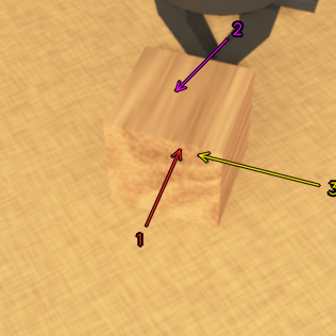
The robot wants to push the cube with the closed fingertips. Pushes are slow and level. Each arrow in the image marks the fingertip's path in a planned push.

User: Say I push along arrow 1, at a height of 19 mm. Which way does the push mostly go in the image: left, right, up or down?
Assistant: up

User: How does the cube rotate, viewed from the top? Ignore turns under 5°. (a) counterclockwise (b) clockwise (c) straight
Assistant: c
